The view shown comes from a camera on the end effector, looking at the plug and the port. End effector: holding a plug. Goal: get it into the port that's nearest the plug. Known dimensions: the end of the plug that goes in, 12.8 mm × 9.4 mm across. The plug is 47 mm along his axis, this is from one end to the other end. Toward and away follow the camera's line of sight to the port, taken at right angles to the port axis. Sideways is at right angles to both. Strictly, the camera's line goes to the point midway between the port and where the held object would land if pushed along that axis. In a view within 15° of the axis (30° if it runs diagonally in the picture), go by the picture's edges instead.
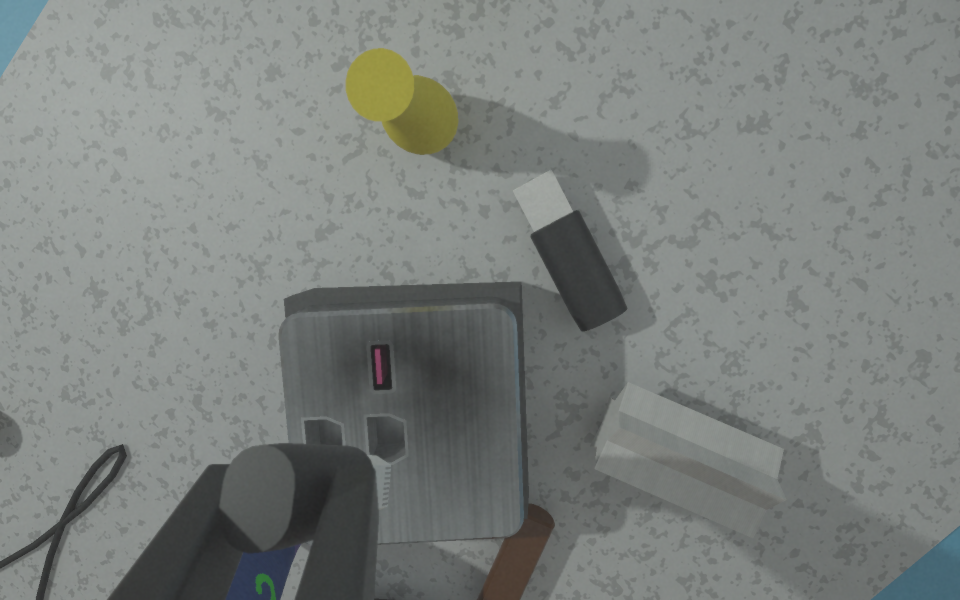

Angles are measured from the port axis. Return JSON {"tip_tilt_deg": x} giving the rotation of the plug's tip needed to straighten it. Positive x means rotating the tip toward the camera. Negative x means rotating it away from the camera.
{"tip_tilt_deg": 18}
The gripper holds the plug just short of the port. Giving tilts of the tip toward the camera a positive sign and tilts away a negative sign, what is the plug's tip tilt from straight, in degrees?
-18°
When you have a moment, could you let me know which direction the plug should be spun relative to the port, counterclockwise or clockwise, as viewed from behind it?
Counterclockwise
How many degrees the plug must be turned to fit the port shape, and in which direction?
4° counterclockwise
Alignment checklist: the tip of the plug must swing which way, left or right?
left
